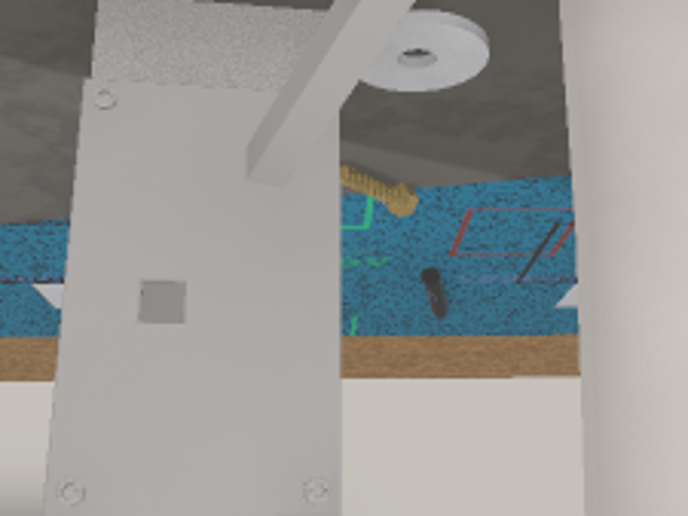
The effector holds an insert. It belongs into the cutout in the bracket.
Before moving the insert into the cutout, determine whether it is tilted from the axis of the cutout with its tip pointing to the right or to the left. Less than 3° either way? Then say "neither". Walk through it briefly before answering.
Tip at (264, 167)
50 mm back along its center line: (349, 38)
If it were straight, that would be at (282, 67)
The difference has a component of 67.9 px to the right
At about 5.19 px/mm, that's 67.9 / 5.19 = 13.1 mm
Its back end leans asin(13.1 / 50) = 15° that way, so its tip points to the left
Answer: Left

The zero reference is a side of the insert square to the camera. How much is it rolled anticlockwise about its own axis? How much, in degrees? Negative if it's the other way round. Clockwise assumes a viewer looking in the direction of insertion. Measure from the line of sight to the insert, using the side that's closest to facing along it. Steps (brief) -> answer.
Across its tip, its midline runs from (245, 164) to (283, 171)
Square to the camera, that would run from (248, 156) to (281, 178)
So it's rolled about 27° anticlockwise
Answer: 27

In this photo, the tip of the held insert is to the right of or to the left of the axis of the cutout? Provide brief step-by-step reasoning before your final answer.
Tip at (264, 167), cutout at (161, 300)
Gap along the axis ≈ 12.9 mm
Pushed straight in, it lands at (261, 187)
Its miss has a component of 93.2 px to the right
Scale that way ≈ 4.22 px/mm
Offset = 93.2 / 4.22 = 22.1 mm
Answer: Right

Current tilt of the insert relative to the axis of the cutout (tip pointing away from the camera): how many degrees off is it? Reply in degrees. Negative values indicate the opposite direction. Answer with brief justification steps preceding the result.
Tip at (264, 167)
50 mm back along its center line: (349, 38)
If it were straight, that would be at (282, 67)
The difference has a component of 41.0 px further from the camera
At about 4.59 px/mm, that's 41.0 / 4.59 = 8.9 mm
Its back end leans asin(8.9 / 50) = 10° that way, so its tip points nearer to the camera
Answer: -10

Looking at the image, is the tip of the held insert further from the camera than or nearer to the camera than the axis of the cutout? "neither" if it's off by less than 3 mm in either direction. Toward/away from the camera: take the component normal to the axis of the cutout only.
Further

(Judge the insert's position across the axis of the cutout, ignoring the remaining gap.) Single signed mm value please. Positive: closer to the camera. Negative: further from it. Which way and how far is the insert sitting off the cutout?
-29.8
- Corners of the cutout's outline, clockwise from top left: (141, 280), (184, 281), (182, 321), (139, 320)
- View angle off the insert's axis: 37°
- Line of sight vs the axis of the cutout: 15°
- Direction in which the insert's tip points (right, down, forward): [-0.42, 0.48, 0.77]
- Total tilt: 18°
